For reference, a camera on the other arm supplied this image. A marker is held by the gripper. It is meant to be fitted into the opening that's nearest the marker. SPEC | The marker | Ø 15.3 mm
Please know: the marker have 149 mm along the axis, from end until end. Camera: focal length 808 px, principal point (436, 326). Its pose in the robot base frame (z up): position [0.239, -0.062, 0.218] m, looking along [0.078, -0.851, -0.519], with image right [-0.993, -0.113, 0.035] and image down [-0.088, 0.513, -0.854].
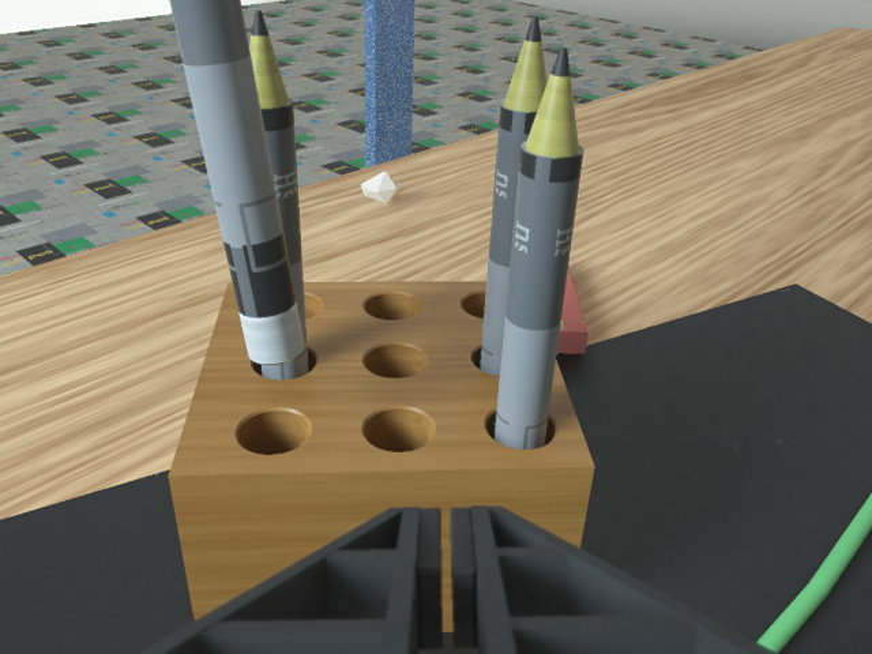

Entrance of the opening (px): (273, 430)
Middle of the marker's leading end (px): (277, 352)
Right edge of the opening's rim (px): (309, 426)
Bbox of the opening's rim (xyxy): [237, 408, 309, 453]
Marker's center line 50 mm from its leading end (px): (241, 177)
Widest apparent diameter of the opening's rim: 72 px
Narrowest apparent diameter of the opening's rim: 44 px
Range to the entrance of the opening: 24.2 cm
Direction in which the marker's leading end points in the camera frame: [0.08, 0.88, 0.48]
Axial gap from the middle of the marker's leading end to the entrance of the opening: 0.0269 m
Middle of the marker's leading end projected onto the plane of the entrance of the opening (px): (283, 430)
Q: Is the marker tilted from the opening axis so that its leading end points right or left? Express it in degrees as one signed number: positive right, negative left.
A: 6
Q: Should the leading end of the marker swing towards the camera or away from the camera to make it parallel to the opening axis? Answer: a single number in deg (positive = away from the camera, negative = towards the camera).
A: 4
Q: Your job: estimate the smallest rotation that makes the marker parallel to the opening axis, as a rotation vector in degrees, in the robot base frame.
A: [-2, -7, 0]
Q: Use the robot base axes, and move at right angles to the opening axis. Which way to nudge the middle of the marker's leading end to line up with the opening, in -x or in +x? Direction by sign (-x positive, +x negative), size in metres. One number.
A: -0.0027
